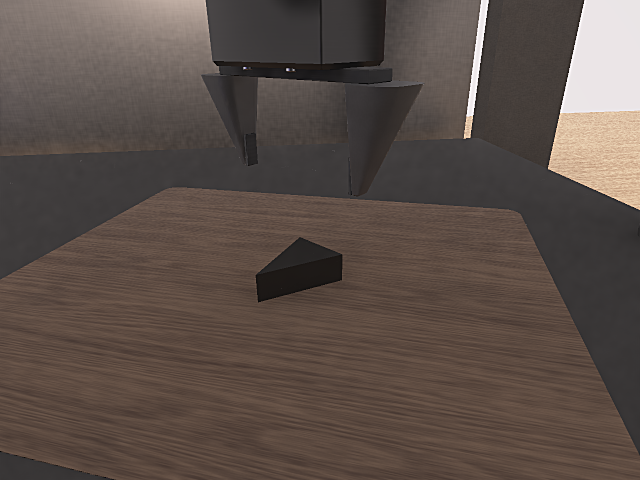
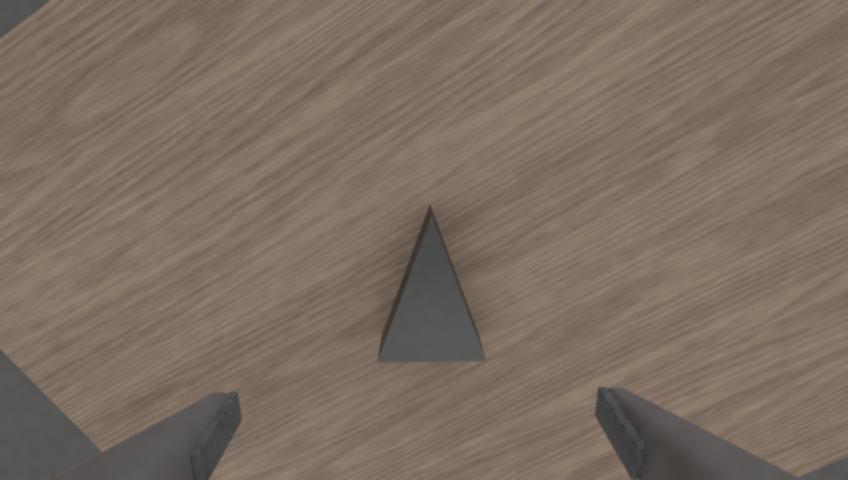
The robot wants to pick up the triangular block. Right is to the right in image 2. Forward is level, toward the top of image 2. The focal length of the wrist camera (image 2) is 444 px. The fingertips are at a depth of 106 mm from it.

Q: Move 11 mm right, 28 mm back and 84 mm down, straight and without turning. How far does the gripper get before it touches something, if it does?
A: About 79 mm

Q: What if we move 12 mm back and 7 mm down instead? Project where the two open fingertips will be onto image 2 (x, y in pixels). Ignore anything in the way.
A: [257, 427] and [579, 422]

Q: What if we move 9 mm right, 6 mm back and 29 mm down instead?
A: [306, 361] and [585, 357]

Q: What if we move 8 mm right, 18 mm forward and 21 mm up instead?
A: [227, 394] and [693, 388]
